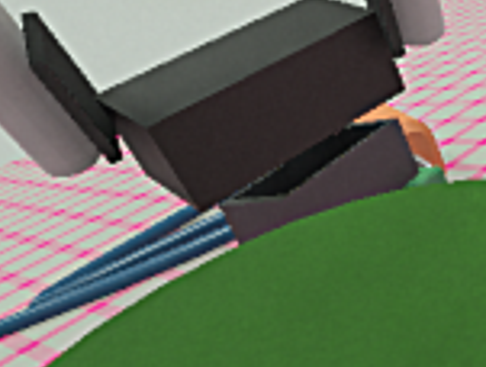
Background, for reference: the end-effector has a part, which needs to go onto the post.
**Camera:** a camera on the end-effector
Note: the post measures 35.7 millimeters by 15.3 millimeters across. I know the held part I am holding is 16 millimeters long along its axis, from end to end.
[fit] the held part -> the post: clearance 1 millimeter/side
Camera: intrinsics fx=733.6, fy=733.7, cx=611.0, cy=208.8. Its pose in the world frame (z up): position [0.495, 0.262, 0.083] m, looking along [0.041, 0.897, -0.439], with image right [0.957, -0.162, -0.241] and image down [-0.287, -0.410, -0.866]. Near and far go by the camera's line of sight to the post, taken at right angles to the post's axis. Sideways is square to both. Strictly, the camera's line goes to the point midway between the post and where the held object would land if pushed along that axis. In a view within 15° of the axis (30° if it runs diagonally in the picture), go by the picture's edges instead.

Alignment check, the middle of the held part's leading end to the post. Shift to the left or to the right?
Right

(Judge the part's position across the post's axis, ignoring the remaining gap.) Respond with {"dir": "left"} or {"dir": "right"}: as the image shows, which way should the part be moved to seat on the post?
{"dir": "right"}

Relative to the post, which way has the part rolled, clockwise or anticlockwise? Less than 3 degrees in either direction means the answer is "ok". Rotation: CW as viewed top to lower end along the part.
Clockwise

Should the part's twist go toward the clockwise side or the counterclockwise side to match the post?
counterclockwise

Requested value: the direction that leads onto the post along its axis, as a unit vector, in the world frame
[0.00, 0.00, -1.00]

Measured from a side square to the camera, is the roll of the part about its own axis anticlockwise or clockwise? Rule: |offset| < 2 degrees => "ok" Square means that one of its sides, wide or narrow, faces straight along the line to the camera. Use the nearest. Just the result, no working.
Anticlockwise

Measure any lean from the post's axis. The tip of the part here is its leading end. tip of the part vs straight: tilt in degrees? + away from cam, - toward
+13°

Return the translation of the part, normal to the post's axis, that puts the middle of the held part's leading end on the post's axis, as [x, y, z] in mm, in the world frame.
[2.3, 3.7, 0.0]

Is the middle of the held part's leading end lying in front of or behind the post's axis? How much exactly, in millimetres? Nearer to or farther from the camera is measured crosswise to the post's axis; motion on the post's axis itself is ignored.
Hard to tell from this view: probably between 11.0 mm in front and 0.0 mm. A closer look or another angle would help.

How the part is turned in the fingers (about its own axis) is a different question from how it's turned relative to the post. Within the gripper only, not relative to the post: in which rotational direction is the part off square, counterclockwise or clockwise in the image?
Counterclockwise

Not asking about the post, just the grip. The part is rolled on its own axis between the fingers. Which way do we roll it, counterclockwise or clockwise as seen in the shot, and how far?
Clockwise, 21°

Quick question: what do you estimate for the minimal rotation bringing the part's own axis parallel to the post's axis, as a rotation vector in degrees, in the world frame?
[-12, -3, 0]

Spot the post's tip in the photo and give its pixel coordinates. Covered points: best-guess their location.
[315, 157]

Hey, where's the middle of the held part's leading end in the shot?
[281, 132]

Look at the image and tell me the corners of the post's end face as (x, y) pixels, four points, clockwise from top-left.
[217, 205], [341, 124], [398, 116], [281, 200]

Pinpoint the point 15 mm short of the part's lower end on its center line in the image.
[244, 58]

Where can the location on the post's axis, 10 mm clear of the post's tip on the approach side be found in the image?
[292, 109]

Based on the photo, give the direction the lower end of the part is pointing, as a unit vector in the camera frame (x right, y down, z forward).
[0.15, 0.77, 0.62]

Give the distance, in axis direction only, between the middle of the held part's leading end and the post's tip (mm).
7.4 mm

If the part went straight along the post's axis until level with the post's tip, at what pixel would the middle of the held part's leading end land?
[299, 168]
